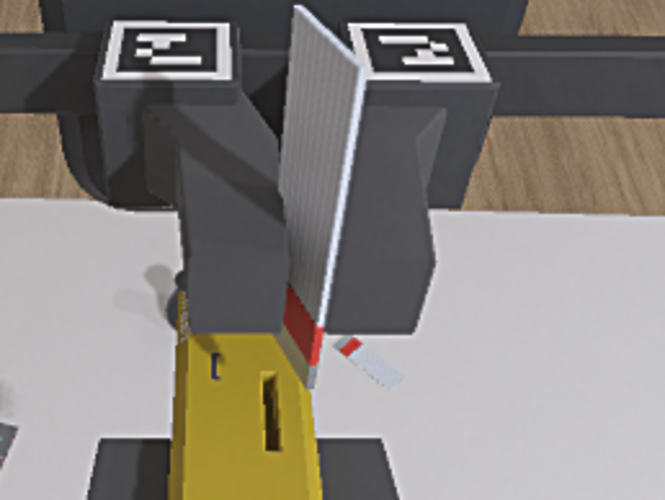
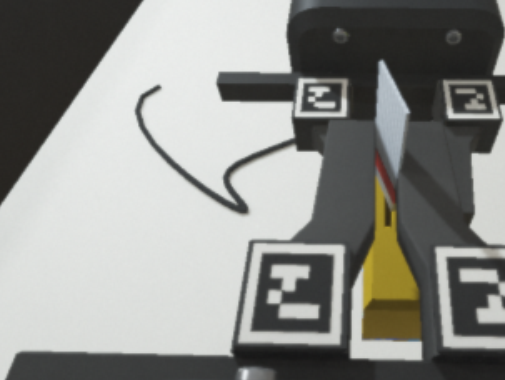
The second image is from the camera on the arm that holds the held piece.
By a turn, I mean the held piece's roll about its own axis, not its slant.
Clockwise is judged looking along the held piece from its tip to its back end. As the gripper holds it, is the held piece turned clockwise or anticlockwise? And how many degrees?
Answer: 21° clockwise

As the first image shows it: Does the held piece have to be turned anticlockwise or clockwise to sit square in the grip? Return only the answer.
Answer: clockwise
